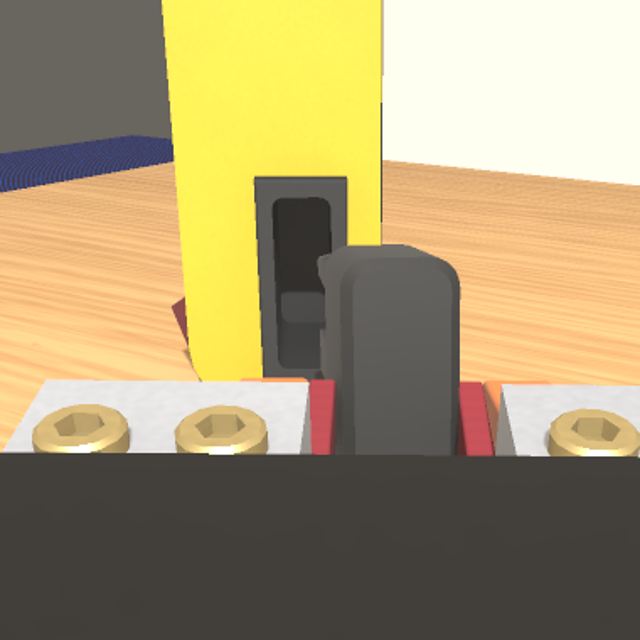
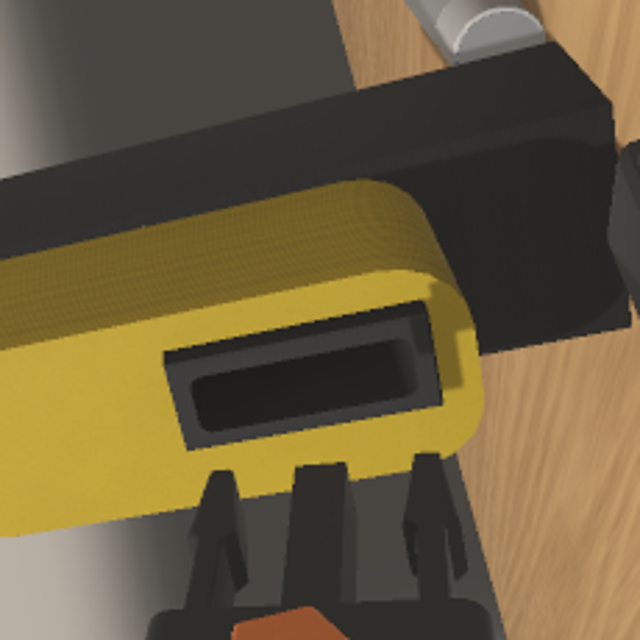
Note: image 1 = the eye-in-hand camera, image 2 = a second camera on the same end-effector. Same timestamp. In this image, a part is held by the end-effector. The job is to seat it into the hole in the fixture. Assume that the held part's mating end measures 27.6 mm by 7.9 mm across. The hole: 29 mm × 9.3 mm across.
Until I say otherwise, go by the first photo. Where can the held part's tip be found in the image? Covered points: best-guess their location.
(349, 348)

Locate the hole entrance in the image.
(303, 286)

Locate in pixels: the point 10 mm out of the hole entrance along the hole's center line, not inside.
(303, 303)

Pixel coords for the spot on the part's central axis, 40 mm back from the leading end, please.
(397, 422)

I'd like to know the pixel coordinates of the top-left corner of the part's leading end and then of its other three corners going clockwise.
(317, 256), (377, 255), (379, 435), (322, 437)

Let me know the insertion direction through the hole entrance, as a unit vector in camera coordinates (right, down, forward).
[-0.09, -0.40, 0.91]

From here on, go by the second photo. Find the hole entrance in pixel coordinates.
(302, 386)

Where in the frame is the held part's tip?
(326, 490)

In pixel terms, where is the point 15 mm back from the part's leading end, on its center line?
(321, 572)

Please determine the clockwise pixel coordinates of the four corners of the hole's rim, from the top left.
(187, 379), (410, 335), (420, 394), (202, 434)

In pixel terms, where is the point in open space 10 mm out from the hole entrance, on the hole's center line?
(312, 428)

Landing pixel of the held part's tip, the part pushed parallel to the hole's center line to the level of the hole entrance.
(294, 348)

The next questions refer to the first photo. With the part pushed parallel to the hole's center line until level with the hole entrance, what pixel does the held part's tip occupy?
(341, 285)

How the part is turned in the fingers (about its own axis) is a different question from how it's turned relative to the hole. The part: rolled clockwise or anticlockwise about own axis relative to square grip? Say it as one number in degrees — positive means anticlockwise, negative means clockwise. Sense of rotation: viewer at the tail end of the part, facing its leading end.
1

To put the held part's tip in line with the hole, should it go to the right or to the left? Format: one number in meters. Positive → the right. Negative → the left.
-0.0063

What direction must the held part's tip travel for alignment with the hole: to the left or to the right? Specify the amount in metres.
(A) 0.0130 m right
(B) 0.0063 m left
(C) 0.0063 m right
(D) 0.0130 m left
B

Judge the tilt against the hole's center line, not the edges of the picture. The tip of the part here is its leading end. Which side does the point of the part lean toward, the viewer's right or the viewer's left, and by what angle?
The viewer's left, 5°

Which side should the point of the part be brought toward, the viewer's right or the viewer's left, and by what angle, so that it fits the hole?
The viewer's right, 5°

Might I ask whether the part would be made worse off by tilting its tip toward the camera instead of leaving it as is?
No
